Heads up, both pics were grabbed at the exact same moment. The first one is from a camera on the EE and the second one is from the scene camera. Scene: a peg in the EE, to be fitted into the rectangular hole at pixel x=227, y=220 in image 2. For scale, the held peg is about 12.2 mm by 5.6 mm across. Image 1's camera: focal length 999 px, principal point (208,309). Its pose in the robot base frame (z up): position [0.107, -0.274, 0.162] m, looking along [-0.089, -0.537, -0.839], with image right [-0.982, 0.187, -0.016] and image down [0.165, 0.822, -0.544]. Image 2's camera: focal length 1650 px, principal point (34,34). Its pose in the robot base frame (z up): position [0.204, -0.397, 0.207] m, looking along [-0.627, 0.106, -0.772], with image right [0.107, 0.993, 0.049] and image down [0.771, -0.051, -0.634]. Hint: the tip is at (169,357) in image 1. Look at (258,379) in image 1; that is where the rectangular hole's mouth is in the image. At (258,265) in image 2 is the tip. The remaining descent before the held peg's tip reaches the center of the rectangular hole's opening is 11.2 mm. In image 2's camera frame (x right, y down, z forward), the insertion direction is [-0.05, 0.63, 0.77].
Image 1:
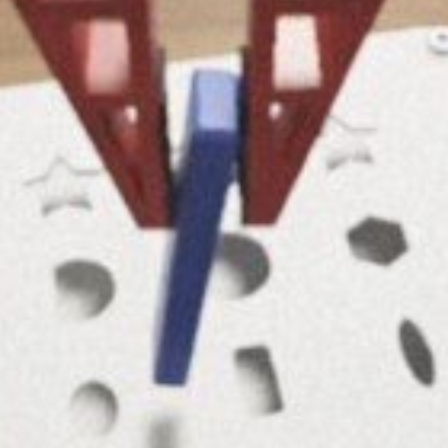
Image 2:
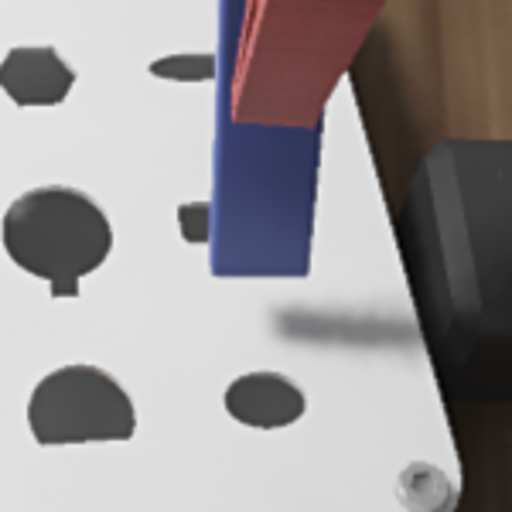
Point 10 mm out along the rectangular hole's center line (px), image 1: (259,347)
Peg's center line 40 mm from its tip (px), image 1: (205,157)
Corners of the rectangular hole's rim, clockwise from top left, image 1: (229,348), (269,341), (287,412), (246,420)
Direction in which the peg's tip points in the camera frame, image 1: [-0.14, 0.63, 0.77]
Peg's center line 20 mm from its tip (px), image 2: (266,150)
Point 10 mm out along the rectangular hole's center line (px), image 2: (238,178)
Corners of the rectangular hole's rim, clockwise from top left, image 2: (174,203), (271,197), (280,238), (182,245)
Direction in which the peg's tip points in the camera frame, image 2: [0.05, 0.75, 0.66]
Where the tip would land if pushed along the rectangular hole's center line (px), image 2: (244,311)
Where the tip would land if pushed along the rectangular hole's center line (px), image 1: (172,393)
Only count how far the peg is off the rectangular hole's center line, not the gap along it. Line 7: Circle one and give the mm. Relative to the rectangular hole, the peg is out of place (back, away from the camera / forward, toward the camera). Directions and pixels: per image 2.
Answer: Forward, toward the camera, 12.7 mm
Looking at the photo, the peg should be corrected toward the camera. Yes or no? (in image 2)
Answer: No
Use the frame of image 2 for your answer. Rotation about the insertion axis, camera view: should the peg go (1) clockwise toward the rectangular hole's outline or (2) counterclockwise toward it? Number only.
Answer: 2
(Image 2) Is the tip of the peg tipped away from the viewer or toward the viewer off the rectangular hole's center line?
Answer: Toward
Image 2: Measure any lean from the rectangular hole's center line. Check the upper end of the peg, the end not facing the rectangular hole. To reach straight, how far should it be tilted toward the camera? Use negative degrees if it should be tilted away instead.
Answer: 7°
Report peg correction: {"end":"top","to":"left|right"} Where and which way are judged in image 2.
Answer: {"end":"top","to":"right"}
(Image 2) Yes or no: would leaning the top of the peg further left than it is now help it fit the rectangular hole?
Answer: no
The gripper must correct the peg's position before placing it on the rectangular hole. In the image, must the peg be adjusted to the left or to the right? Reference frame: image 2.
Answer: To the left
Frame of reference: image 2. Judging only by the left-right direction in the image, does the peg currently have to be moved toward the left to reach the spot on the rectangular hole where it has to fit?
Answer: Yes
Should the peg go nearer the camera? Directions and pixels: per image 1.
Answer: No
